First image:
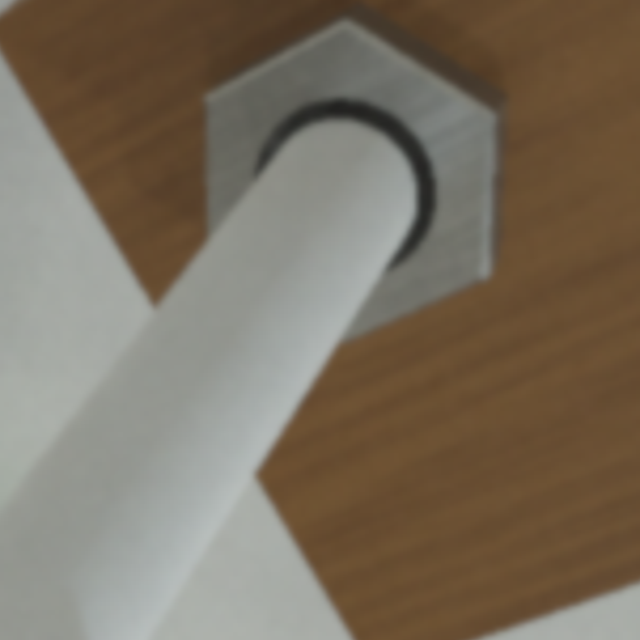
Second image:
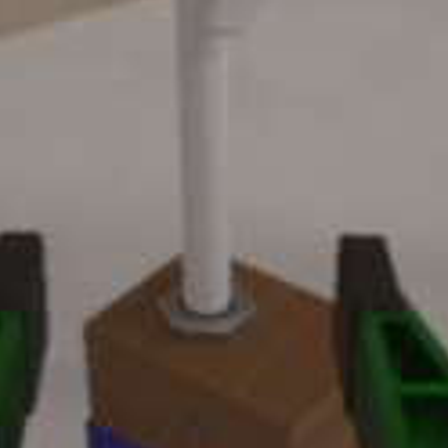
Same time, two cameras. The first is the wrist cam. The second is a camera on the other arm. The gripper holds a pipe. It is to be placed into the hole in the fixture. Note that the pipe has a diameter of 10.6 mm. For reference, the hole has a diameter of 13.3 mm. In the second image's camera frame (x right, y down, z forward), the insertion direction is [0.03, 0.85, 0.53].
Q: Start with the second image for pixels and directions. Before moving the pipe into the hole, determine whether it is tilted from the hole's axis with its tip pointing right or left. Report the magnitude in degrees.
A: 0 degrees
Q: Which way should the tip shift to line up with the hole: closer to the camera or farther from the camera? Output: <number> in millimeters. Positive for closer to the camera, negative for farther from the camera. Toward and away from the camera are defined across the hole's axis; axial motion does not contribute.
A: 0.0
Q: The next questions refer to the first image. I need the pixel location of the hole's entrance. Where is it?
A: [344, 190]
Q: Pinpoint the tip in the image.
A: [342, 193]
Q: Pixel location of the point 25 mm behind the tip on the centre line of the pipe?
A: [236, 343]
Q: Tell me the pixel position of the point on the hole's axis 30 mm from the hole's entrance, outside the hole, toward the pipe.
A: [214, 373]
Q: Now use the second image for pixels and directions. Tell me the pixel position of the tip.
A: [206, 300]
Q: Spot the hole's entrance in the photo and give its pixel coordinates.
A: [206, 302]
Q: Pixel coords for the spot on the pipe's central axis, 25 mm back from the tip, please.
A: [205, 212]
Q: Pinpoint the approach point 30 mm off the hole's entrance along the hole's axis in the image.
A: [204, 195]
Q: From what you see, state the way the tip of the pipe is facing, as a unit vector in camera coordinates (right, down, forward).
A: [0.03, 0.85, 0.53]
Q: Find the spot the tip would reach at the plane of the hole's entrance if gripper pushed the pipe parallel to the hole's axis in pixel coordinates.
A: [206, 302]
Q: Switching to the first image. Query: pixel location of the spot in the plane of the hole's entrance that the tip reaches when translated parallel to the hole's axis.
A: [344, 190]
